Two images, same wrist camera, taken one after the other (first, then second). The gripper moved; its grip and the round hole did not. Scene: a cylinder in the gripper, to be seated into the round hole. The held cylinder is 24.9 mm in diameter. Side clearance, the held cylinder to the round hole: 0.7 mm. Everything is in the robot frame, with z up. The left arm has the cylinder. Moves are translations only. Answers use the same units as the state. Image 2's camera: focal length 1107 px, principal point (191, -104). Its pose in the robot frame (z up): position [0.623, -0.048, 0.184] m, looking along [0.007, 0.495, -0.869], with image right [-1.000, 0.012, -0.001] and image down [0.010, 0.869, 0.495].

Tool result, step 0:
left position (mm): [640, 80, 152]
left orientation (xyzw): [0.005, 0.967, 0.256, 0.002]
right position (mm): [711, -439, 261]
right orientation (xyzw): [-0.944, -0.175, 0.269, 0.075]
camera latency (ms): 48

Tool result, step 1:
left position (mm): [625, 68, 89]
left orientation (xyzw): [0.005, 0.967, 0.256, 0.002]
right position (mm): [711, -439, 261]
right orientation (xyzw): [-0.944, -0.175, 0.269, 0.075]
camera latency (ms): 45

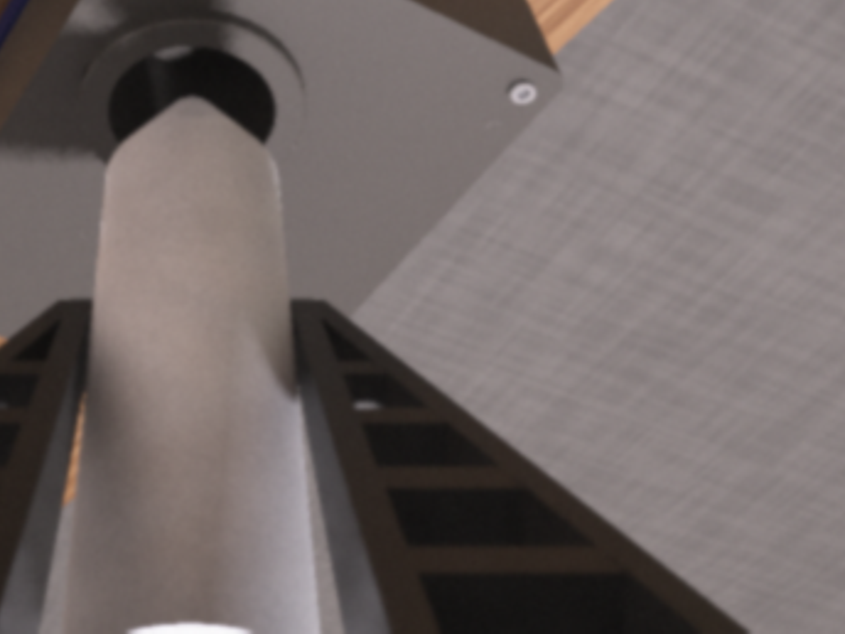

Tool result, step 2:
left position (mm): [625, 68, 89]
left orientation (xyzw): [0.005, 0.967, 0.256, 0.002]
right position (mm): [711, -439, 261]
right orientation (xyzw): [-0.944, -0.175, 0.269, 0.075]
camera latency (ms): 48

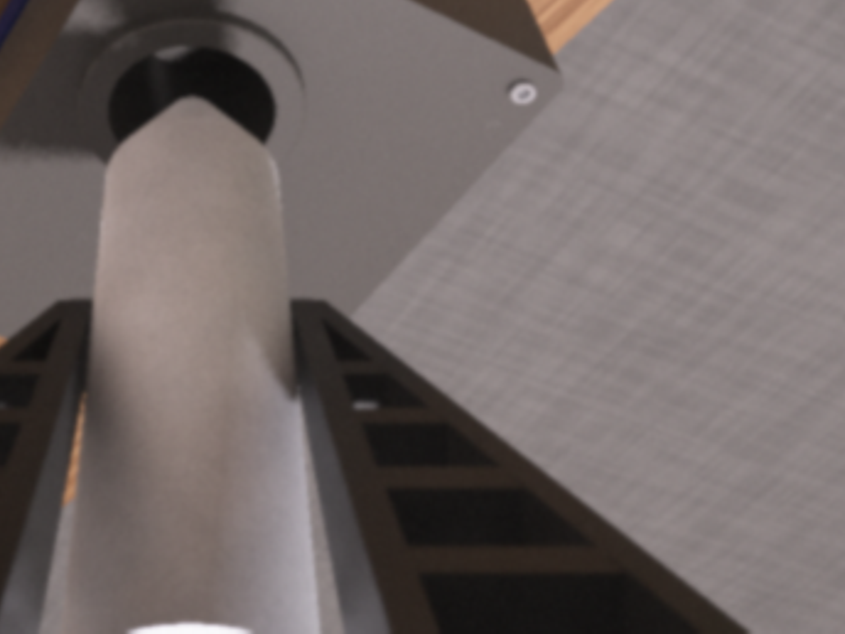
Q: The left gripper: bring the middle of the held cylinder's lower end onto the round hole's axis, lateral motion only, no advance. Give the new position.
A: [625, 68, 89]
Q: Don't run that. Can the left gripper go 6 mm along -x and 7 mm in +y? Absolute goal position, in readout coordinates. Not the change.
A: [619, 75, 89]
